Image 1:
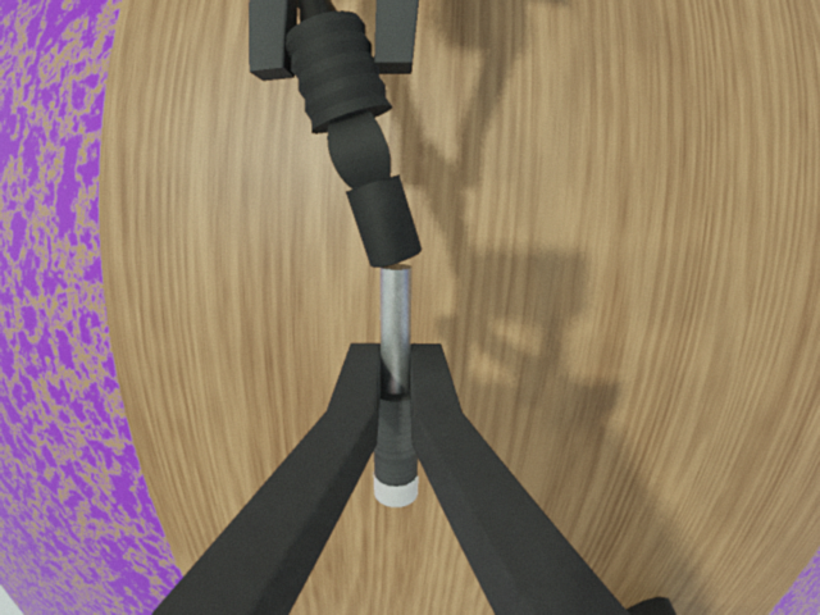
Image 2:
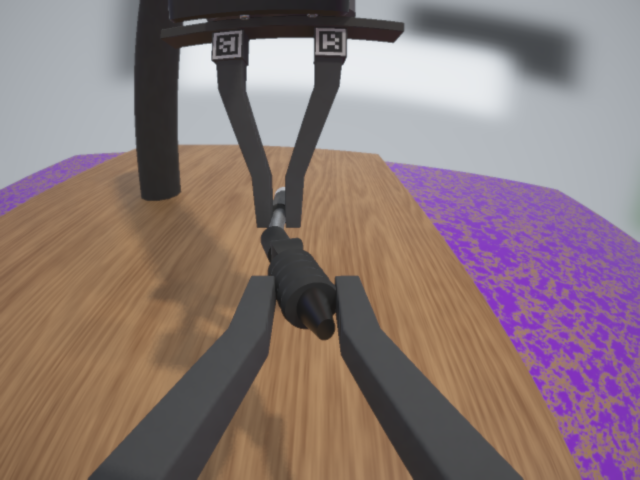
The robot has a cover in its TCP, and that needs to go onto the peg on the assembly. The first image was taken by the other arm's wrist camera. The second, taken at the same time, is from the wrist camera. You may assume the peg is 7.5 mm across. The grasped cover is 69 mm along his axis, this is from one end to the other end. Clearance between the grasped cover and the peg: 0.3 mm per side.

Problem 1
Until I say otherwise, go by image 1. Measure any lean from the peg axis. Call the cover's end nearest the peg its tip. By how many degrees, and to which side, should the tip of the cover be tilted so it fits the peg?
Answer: 18° to the left
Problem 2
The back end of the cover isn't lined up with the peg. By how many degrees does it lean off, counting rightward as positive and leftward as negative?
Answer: -18°
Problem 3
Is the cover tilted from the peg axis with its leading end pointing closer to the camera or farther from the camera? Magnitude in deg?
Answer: Farther, 1°
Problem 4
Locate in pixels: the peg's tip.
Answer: (395, 266)
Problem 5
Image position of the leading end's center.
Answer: (396, 258)
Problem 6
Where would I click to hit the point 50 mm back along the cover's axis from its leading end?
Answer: (331, 54)
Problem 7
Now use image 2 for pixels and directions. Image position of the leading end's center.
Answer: (273, 238)
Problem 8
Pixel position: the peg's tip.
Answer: (274, 236)
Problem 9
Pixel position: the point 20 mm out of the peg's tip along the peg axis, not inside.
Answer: (269, 255)
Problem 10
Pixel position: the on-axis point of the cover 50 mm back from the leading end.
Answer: (305, 295)
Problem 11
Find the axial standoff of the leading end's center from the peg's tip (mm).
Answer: 2.0 mm
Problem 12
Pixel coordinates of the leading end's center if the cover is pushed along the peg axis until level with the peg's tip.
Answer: (274, 236)
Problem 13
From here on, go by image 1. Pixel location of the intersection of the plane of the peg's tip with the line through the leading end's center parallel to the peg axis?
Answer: (396, 266)
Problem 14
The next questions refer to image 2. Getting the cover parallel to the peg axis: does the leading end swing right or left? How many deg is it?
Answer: Right, 17°
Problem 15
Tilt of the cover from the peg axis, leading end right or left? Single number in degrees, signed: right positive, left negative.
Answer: -17
